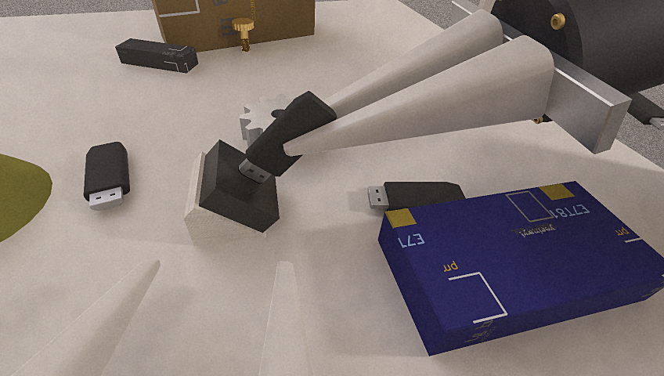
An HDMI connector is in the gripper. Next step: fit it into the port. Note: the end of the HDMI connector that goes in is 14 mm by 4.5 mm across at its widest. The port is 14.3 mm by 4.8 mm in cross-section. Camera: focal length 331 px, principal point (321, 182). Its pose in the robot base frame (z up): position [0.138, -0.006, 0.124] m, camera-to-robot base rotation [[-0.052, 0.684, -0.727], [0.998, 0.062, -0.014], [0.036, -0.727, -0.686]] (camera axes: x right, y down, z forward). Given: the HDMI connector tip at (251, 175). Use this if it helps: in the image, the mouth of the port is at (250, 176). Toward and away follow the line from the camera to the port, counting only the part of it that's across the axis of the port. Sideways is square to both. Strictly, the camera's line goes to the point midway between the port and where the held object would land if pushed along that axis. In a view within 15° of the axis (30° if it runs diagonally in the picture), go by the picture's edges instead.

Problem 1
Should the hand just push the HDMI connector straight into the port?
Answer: Yes. It's lined up and straight, so push it straight in.
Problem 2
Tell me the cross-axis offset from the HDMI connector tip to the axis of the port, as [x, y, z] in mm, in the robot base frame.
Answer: [0.0, -0.1, 0.1]
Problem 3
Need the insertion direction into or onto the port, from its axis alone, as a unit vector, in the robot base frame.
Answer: [0.15, -0.66, -0.74]
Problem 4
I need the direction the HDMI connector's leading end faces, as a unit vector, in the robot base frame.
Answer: [0.14, -0.66, -0.74]
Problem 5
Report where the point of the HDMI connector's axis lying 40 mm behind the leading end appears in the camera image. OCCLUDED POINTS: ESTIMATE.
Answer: (308, 119)
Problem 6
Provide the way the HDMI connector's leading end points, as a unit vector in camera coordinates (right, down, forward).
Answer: [-0.69, 0.59, 0.41]
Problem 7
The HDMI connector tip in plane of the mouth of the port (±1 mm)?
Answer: Yes
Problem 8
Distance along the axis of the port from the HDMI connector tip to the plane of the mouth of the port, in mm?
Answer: 0.2 mm
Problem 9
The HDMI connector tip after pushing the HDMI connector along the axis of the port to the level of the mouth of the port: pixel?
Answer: (250, 176)
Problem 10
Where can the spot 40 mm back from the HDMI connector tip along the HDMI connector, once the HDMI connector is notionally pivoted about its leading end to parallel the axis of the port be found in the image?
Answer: (308, 118)
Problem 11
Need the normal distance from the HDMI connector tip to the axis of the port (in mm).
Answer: 0.1 mm
